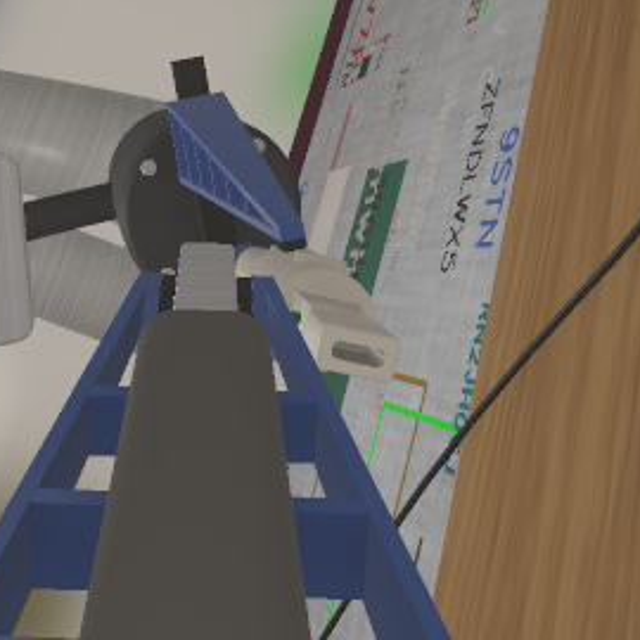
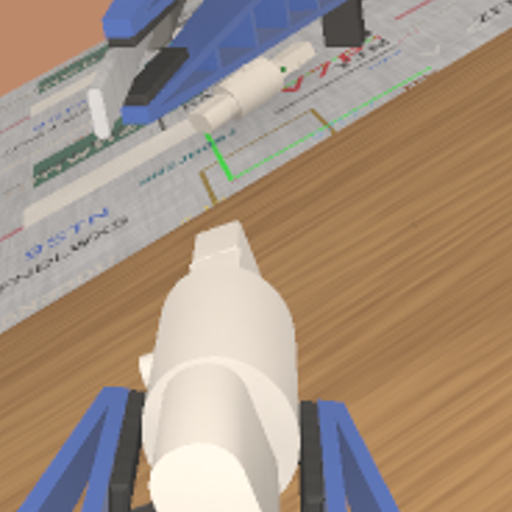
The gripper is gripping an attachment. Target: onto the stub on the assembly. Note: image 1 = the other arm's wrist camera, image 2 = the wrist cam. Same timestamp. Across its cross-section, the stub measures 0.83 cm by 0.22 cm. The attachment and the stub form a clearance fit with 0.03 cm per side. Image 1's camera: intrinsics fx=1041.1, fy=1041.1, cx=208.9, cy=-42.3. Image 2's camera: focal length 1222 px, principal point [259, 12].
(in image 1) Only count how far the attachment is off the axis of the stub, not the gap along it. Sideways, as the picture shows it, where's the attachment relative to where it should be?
Too far right

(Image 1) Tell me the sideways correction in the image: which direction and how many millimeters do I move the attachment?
Left, 20.3 mm

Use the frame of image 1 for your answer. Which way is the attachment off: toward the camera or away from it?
Away from the camera, 22.5 mm.

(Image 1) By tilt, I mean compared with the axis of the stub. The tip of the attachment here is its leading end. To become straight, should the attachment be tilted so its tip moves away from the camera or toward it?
It should be tilted so its tip moves away from the camera.

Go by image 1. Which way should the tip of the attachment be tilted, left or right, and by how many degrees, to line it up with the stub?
Left, 10 degrees

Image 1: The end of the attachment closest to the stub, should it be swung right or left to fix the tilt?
It should be swung left.

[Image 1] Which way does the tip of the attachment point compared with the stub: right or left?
Right
